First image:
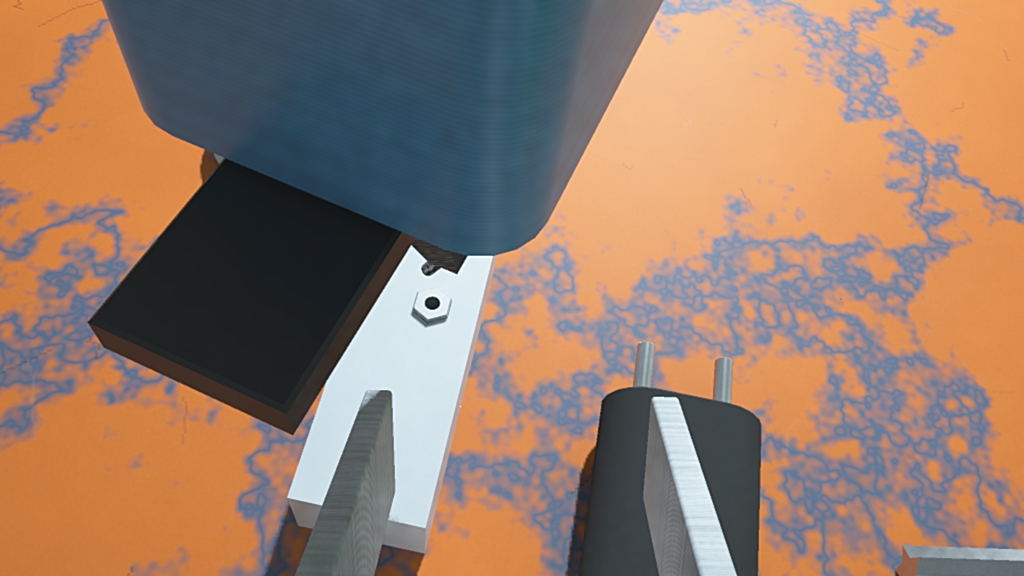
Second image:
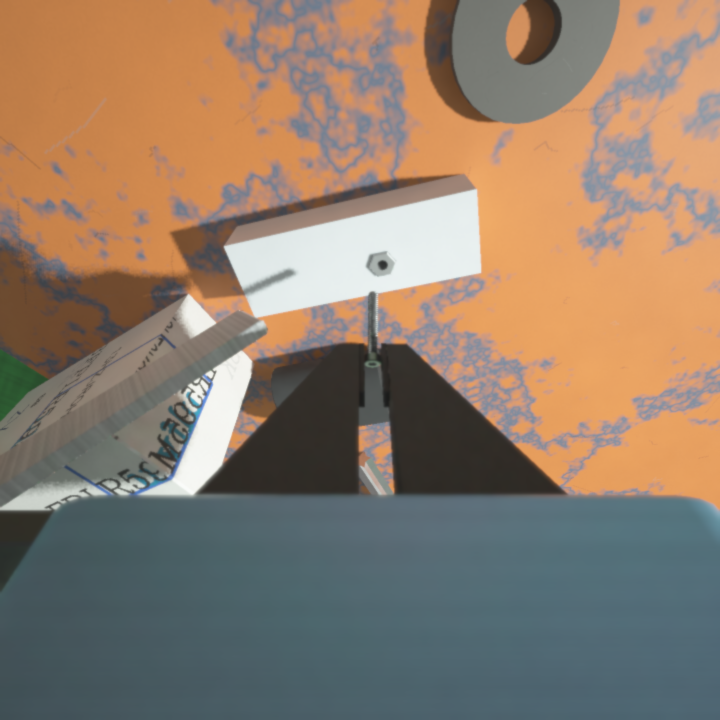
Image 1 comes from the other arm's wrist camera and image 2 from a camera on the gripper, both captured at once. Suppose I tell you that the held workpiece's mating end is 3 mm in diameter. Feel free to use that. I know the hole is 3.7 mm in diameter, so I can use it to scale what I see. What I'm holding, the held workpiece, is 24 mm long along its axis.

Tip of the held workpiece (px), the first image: [427, 269]
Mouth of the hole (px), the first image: [432, 303]
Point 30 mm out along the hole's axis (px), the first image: [434, 226]
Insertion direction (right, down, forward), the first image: [-0.09, 0.53, 0.84]
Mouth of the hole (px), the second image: [382, 265]
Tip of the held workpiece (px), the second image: [373, 293]
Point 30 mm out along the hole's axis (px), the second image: [387, 310]
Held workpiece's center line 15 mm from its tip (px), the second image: [372, 336]
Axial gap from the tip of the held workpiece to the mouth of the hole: 19.4 mm
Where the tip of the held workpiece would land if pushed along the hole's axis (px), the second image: [371, 266]
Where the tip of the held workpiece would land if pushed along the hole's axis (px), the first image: [426, 316]
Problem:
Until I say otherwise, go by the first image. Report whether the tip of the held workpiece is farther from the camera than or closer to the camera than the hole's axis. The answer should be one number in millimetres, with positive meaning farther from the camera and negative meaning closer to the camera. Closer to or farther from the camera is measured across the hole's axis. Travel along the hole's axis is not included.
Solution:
-3.5
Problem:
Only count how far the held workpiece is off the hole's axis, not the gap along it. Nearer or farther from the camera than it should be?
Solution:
nearer
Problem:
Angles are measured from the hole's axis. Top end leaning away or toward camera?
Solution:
toward
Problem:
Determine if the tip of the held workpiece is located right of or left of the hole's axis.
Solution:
Left
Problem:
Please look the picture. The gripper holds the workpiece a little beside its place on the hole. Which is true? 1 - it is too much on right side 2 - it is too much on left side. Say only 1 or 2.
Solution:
2
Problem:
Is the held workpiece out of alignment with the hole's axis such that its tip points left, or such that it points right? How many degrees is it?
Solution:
23° left
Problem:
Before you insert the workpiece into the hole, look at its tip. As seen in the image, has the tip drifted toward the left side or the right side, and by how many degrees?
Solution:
The left side, 23 degrees
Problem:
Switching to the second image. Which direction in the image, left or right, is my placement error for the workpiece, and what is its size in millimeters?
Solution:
Left, 3.7 mm
